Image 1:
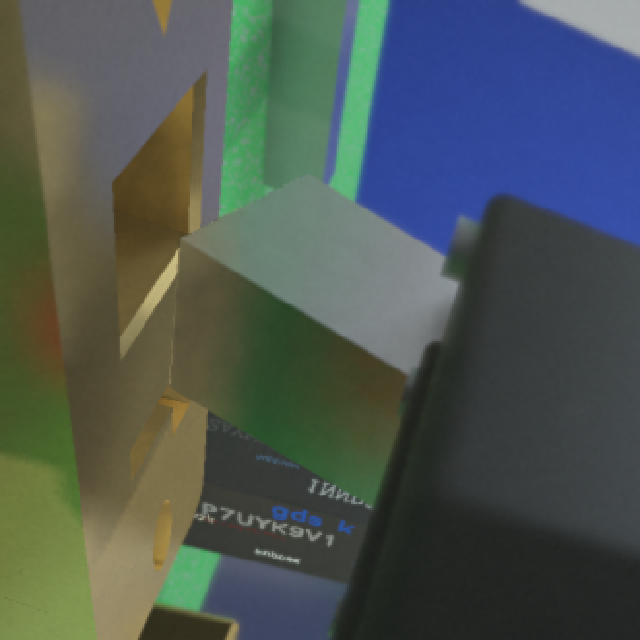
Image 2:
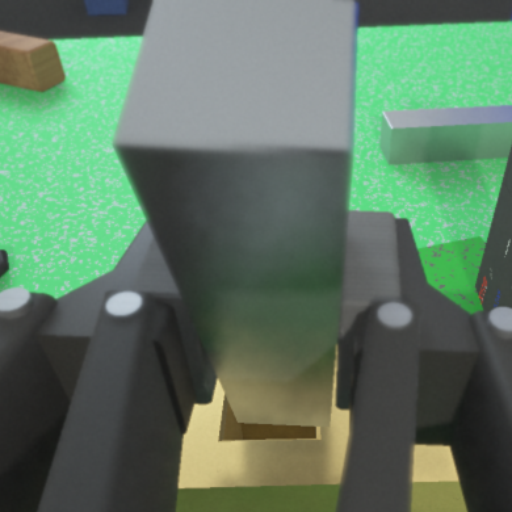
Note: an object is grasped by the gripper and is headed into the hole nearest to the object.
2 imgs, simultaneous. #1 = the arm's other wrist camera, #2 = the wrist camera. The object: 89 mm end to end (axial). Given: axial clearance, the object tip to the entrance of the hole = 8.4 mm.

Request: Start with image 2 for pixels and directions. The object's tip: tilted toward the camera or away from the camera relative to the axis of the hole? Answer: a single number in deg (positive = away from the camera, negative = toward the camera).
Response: 19.5
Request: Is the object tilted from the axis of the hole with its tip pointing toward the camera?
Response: no
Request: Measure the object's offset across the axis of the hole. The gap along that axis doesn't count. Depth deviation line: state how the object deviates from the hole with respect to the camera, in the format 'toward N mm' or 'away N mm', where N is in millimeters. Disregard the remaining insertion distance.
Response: toward 1.7 mm
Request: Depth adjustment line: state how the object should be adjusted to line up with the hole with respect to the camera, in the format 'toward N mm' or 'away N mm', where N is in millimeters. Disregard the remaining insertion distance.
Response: away 1.7 mm
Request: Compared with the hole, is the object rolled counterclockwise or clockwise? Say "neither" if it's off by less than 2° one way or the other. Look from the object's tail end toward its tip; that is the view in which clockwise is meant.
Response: clockwise
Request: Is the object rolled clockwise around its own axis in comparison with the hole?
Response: yes
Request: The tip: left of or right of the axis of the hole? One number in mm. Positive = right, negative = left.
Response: 4.1
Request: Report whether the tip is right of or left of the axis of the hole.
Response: right
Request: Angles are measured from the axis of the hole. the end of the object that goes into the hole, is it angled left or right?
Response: right
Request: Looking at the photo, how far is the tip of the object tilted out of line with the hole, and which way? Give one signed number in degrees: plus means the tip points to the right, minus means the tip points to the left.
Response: 2.0°
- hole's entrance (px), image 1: [163, 215]
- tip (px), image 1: [236, 277]
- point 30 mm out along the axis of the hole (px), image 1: [430, 305]
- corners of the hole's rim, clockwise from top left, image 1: [203, 80], [197, 236], [124, 348], [117, 185]
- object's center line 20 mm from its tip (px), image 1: [386, 366]
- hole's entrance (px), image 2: [271, 399]
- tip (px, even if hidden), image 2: [287, 382]
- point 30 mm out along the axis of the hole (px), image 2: [264, 311]
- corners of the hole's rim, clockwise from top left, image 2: [231, 367], [315, 365], [316, 435], [222, 437]
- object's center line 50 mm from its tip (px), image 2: [273, 273]
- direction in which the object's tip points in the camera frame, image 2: [-0.04, 0.45, 0.89]
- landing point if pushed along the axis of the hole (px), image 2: [288, 403]
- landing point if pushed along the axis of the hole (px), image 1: [158, 252]
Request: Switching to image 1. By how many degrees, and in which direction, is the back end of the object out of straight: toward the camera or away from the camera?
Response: 15.1°, toward the camera
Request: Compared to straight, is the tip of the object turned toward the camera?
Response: No
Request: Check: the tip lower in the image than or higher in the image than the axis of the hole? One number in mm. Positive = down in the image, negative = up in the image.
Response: 4.0
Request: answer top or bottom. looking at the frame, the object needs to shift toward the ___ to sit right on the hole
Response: top
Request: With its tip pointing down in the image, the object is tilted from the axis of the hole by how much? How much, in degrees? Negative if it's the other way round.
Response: -12.7
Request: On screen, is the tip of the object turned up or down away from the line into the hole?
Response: up
